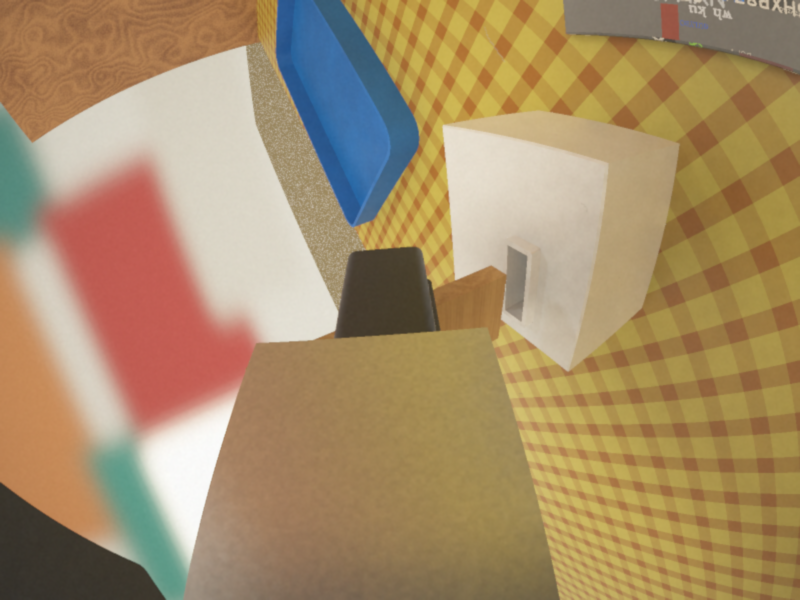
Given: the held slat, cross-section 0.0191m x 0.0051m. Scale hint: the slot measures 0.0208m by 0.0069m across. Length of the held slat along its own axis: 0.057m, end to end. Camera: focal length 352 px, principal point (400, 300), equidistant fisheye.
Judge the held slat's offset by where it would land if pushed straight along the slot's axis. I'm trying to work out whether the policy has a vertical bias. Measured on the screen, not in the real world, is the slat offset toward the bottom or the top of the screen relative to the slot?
Bottom
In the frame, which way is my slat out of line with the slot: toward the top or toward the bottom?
bottom
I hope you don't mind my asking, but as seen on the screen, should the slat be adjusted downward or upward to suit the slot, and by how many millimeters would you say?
Upward, 2 mm
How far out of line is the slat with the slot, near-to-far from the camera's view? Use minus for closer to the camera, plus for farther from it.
-1 mm
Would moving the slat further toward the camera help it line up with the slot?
No
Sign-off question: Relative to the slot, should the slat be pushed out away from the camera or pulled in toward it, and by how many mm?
Out away from the camera, 1 mm
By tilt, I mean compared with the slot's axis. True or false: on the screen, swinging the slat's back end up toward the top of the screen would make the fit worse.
True
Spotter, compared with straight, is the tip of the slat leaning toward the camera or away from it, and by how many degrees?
Away from the camera, 4°
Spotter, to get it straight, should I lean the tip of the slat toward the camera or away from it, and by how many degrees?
Toward the camera, 4°
